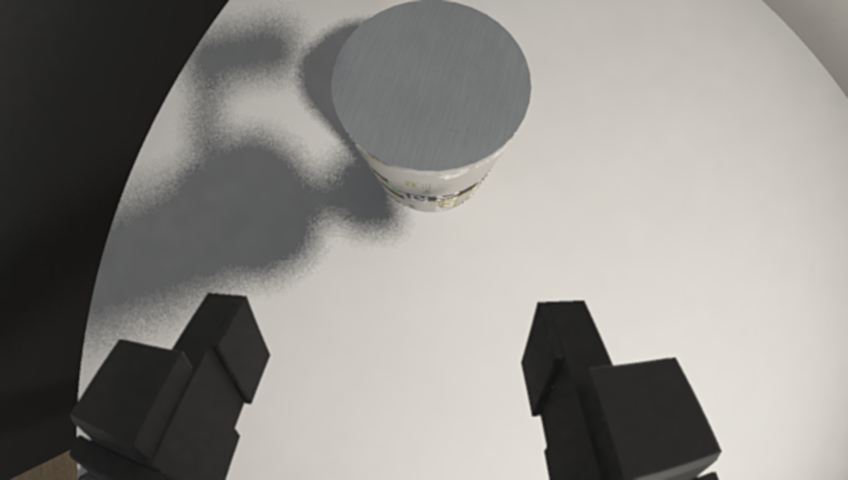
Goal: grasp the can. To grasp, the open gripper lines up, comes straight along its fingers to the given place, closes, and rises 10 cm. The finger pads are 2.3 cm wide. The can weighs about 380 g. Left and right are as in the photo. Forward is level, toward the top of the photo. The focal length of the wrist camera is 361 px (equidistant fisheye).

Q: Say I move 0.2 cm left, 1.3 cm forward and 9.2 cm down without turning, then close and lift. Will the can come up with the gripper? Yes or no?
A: No

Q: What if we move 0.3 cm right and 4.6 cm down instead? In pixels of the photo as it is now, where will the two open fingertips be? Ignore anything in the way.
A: (320, 305) and (501, 308)

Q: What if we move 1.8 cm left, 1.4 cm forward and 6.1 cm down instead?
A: (285, 267) and (445, 270)

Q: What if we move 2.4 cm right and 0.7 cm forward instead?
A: (347, 304) and (614, 302)

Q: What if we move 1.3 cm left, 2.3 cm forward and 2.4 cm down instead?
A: (258, 243) and (468, 245)
